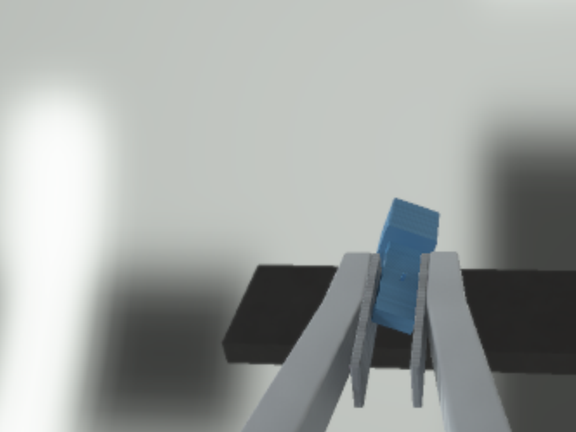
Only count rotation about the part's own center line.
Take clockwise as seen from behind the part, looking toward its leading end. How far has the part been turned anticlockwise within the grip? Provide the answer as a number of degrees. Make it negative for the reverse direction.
-21
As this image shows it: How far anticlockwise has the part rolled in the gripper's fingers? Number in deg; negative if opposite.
-21
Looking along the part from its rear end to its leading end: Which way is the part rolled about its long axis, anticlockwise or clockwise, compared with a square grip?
Clockwise
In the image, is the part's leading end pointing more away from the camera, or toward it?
Away
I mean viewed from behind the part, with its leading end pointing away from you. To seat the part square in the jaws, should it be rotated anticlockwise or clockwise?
Anticlockwise
